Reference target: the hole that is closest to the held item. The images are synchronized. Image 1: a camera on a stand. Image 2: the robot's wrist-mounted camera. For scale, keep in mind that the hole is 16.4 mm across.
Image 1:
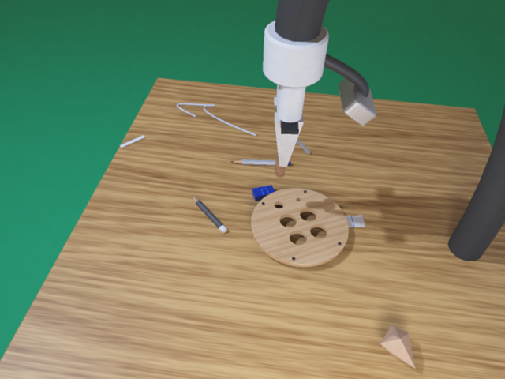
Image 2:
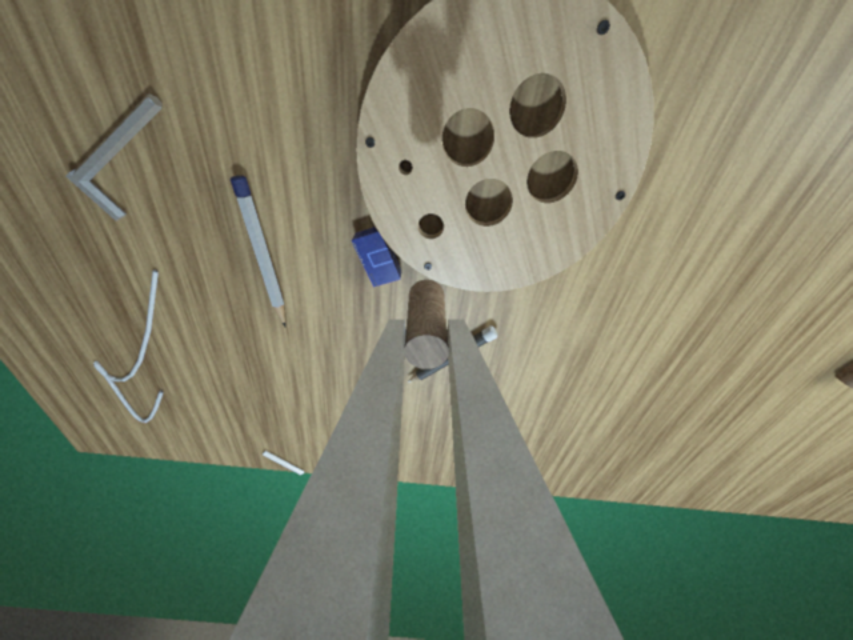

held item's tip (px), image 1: [279, 173]
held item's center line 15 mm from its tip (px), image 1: [280, 166]
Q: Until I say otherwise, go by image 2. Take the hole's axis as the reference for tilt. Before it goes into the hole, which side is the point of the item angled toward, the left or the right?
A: It's angled toward the left.
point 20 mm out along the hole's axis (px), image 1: [279, 196]
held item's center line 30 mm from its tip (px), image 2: [426, 337]
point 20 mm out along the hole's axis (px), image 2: [430, 239]
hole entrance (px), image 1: [279, 205]
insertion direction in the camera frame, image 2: [0.04, -0.58, 0.81]
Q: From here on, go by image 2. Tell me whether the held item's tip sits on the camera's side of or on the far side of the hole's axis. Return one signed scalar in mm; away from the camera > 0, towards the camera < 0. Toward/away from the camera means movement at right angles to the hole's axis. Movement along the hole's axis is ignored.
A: 4
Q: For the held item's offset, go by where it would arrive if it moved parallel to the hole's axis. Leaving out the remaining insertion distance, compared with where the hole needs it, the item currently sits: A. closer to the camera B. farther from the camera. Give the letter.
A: B
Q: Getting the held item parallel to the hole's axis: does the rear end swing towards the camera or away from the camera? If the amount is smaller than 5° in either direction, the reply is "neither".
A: neither
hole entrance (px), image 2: [430, 226]
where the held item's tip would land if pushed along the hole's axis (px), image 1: [276, 204]
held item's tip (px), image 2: [426, 295]
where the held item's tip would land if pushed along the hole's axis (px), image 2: [430, 233]
